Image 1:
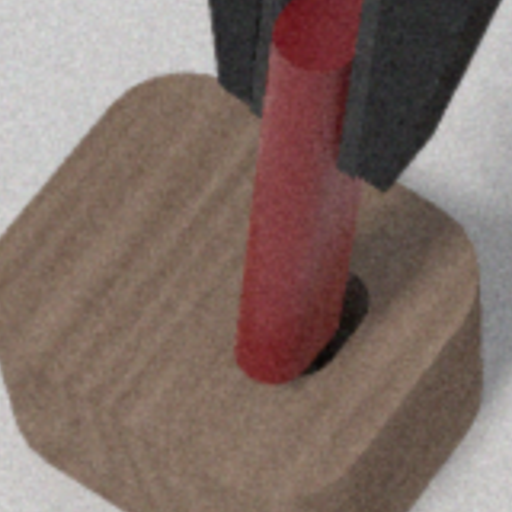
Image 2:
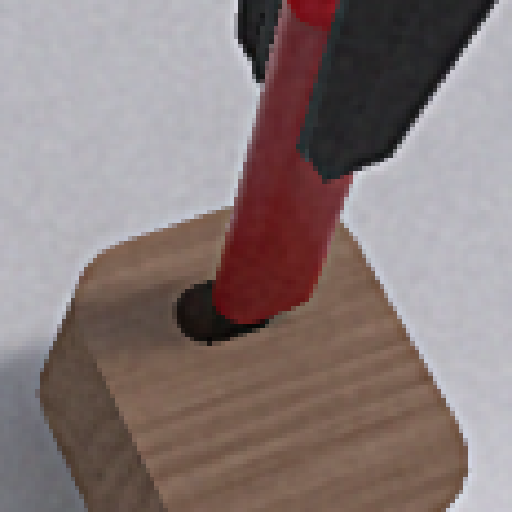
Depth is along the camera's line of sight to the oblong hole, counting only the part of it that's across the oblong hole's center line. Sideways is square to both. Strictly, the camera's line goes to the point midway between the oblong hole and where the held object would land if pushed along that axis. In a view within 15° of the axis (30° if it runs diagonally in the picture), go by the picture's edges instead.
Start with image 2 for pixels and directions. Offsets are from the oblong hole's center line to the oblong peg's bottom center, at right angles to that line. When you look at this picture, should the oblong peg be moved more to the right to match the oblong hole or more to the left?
left

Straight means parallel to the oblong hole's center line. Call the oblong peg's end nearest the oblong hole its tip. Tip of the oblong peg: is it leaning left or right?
Right.

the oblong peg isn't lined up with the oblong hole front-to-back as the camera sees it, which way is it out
back, away from the camera
